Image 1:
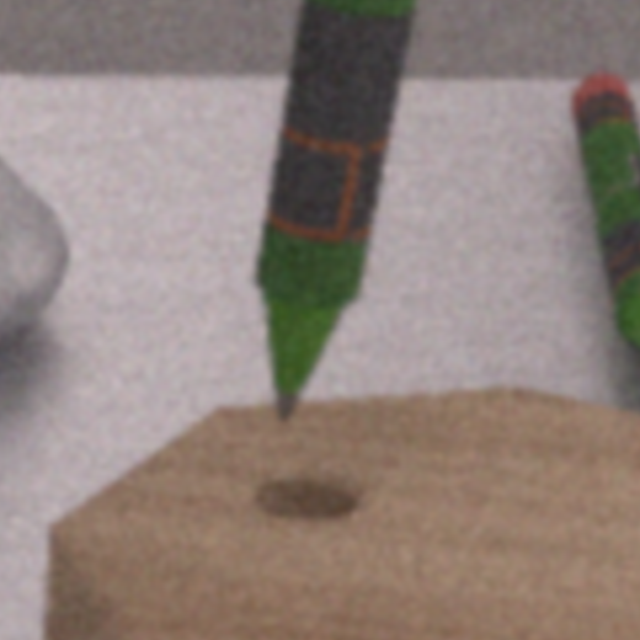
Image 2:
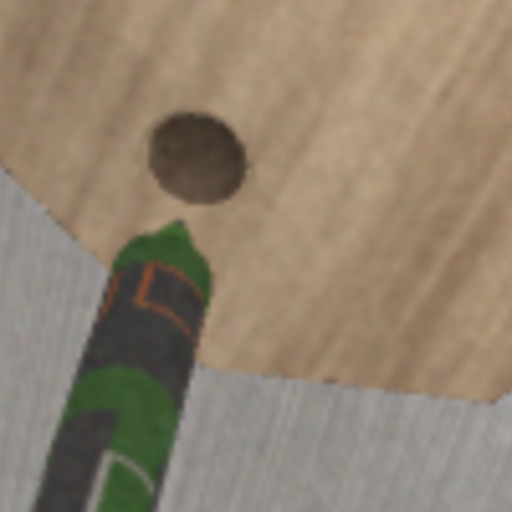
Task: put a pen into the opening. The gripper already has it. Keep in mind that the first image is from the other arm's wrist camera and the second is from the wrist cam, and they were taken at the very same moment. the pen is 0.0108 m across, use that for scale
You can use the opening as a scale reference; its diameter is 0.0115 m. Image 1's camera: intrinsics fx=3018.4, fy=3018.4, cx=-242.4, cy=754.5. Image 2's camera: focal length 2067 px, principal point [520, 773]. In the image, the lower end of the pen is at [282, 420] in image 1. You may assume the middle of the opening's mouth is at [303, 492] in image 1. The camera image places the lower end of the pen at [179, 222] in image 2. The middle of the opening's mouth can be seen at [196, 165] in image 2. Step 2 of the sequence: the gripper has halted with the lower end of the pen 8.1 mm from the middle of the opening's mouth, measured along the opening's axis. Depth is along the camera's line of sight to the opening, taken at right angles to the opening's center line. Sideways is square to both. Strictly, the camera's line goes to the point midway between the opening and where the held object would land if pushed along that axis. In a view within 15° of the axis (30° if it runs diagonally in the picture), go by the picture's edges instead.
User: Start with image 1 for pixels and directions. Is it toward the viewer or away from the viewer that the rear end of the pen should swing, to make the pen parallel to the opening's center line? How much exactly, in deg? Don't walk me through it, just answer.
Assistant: 1 deg toward

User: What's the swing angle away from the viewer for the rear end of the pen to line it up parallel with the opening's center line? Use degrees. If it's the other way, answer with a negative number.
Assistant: -1

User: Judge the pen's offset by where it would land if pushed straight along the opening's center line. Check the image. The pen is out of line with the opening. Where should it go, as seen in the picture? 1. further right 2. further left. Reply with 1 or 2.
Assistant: 1

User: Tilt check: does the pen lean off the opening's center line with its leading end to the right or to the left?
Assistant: Left

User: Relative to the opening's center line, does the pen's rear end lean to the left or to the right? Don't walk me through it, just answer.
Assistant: Right
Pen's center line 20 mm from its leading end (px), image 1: [316, 235]
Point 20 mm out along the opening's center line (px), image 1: [322, 312]
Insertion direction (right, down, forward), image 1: [0.00, 0.87, 0.50]
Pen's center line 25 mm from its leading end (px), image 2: [149, 325]
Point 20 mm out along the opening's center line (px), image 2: [171, 254]
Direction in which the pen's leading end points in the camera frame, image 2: [0.00, -0.63, 0.77]
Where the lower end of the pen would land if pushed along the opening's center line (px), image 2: [189, 187]
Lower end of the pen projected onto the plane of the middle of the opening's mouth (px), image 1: [275, 492]

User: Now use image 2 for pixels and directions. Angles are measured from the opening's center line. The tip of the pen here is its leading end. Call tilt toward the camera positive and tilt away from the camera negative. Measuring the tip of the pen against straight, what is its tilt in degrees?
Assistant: -5°

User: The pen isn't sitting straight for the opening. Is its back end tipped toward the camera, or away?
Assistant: Toward

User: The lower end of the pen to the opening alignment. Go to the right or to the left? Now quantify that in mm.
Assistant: 0.1 mm right
